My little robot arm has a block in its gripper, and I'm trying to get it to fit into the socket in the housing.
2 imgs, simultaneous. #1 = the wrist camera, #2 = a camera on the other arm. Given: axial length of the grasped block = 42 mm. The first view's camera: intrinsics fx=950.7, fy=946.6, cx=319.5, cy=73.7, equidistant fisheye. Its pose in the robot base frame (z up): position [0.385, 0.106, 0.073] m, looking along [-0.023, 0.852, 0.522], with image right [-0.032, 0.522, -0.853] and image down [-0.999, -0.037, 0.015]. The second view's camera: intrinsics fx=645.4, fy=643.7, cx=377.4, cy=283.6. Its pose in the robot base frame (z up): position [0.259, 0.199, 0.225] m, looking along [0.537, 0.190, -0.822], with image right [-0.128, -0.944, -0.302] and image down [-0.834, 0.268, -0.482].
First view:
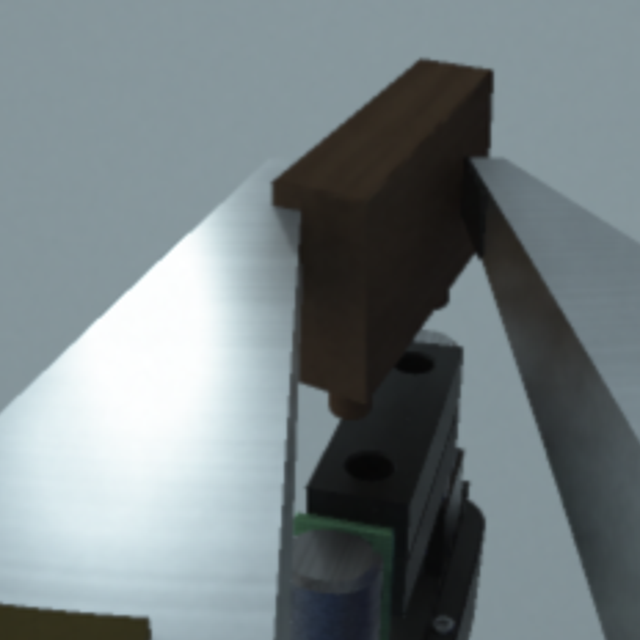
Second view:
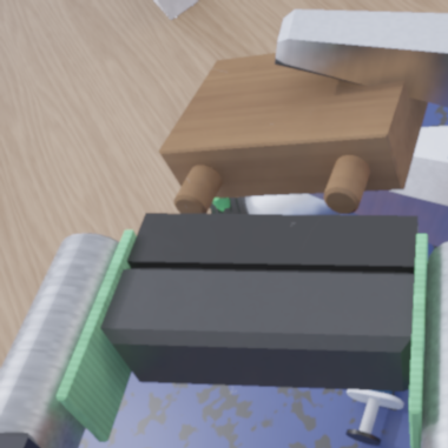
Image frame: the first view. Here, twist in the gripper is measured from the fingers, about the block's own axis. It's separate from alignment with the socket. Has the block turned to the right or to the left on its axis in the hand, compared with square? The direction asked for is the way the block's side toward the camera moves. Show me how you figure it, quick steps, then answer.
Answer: Across its leading end, its midline runs from (376, 347) to (411, 357)
Square in the fingers, that would run from (374, 353) to (412, 351)
So it's rolled about 28° to the left
Answer: left
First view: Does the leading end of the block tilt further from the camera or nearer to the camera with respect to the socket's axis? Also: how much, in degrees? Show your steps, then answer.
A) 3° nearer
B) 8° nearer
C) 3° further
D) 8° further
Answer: Leading end at (393, 352)
30 mm back along its center line: (396, 191)
If it were straight, that would be at (398, 179)
The difference has a component of 10.0 px nearer to the camera
At about 2.32 px/mm, that's 10.0 / 2.32 = 4.3 mm
Its tail end leans asin(4.3 / 30) = 8° that way, so its leading end points further from the camera
Answer: D
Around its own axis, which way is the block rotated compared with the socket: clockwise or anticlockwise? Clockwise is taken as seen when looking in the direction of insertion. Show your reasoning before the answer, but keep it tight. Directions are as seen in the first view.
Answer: Across its leading end, its midline runs from (376, 347) to (411, 357)
Matched to the socket, that would run from (375, 349) to (412, 355)
So it's rolled about 12° clockwise
Answer: clockwise
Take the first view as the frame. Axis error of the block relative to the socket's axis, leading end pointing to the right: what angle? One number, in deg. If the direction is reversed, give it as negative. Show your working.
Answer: Leading end at (393, 352)
30 mm back along its center line: (396, 191)
If it were straight, that would be at (398, 179)
The difference has a component of 1.8 px to the left
At about 6.76 px/mm, that's 1.8 / 6.76 = 0.3 mm
Its tail end leans asin(0.3 / 30) = 1° that way, so its leading end points to the right
Answer: 1
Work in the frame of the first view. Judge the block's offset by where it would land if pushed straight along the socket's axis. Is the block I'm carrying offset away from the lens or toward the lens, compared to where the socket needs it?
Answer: It's offset away from the lens.
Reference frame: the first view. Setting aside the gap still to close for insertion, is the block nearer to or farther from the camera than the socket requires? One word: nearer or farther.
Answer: farther
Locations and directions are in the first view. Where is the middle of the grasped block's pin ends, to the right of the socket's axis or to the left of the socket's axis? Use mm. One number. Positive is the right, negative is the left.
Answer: -0.4
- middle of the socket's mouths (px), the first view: (394, 409)
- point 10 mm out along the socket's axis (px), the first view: (396, 357)
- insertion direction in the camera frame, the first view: [0.00, 0.97, 0.23]
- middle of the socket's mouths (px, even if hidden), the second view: (286, 243)
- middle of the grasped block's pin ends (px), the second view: (261, 206)
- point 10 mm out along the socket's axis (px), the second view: (295, 203)
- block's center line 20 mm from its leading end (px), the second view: (293, 136)
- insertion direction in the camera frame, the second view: [-0.07, 0.80, -0.60]
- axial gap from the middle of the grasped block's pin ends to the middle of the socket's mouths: 7.5 mm
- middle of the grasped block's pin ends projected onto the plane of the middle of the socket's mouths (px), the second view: (253, 237)
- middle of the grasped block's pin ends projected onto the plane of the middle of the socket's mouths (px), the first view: (392, 390)
